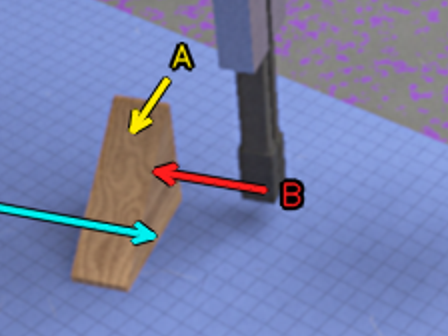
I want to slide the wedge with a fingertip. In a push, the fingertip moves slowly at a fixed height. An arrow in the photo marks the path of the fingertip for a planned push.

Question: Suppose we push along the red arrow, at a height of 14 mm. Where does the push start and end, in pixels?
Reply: From (264, 189) to (157, 171)

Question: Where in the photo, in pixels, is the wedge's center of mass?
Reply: (132, 193)

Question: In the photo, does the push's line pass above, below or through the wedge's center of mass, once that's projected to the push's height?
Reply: Above it

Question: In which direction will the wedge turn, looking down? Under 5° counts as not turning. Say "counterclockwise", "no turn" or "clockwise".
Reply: counterclockwise
